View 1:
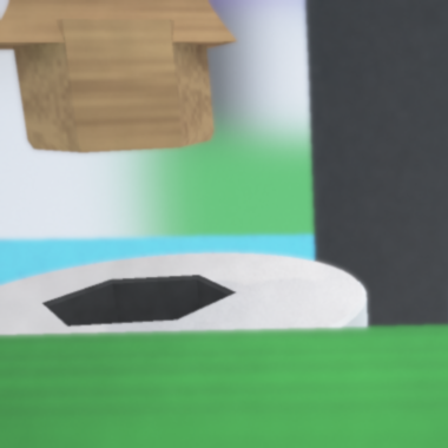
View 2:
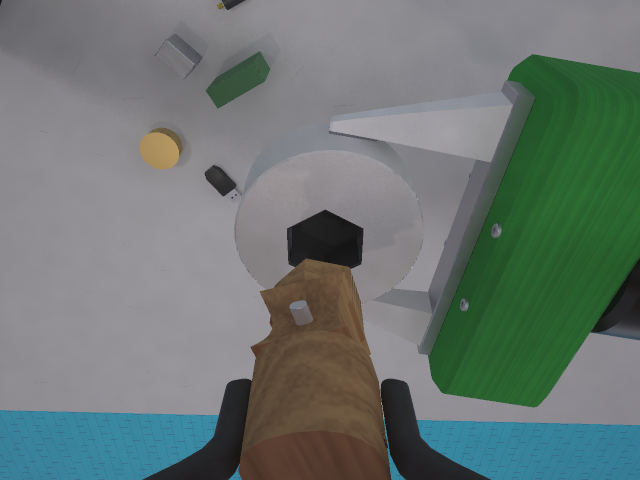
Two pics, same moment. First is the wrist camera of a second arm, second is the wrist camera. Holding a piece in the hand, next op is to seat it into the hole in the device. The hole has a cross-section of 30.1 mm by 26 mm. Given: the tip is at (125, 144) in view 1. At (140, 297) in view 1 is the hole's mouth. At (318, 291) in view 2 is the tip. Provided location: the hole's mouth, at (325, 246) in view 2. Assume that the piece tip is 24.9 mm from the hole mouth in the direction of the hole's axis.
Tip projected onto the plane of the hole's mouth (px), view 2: (318, 247)
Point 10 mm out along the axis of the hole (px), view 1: (133, 238)
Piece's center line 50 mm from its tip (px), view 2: (317, 430)
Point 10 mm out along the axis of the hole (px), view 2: (325, 263)
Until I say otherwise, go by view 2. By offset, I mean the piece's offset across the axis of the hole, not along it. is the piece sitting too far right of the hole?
no
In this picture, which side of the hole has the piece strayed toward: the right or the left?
It has strayed toward the left.
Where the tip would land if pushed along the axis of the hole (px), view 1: (143, 293)
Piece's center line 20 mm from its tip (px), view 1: (110, 12)
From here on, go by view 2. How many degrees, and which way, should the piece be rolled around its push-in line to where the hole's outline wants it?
16.2° clockwise.
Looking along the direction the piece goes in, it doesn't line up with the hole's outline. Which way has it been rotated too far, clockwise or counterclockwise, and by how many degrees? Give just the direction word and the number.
counterclockwise 16.2
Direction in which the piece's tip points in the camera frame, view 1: [0.02, 0.96, 0.27]
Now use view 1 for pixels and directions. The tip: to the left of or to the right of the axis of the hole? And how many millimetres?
Right, 0.5 mm
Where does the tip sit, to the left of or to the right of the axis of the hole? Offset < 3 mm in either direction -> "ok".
ok
